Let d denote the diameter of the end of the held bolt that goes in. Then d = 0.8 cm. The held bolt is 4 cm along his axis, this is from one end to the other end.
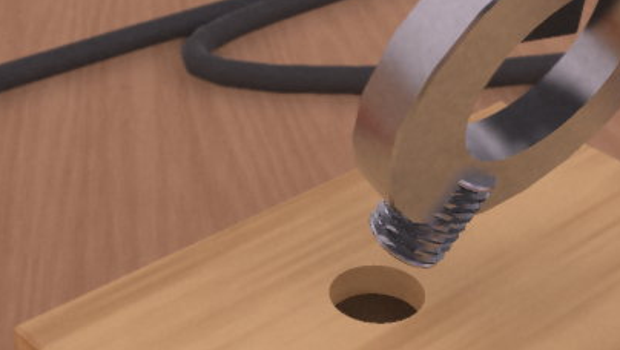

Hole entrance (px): (377, 293)
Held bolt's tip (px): (403, 240)
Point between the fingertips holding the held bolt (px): (597, 53)
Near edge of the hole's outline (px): (374, 323)
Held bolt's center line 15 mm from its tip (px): (491, 119)
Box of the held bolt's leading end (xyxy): [368, 212, 438, 270]
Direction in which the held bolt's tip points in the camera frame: [-0.51, 0.71, 0.48]
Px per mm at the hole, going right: 10.6
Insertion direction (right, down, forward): [-0.05, 0.82, 0.57]
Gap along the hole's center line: 4.7 mm
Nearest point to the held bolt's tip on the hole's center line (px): (379, 252)
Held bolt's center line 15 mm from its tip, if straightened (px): (414, 99)
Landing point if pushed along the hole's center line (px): (400, 281)

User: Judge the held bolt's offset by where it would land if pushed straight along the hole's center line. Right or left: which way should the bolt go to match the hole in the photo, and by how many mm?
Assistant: Left, 2.1 mm

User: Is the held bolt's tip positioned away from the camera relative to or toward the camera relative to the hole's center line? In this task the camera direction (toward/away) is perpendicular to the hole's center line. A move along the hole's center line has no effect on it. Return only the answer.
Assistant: Away

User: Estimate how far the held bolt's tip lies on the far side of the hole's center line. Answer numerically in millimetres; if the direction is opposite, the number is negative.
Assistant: 2.1

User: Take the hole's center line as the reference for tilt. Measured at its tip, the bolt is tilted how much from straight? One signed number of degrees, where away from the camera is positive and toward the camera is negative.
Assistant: -2°

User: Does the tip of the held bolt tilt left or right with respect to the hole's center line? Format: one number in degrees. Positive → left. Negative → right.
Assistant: 27

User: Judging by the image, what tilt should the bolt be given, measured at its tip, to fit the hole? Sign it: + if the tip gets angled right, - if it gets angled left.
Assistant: 27°
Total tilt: 28°
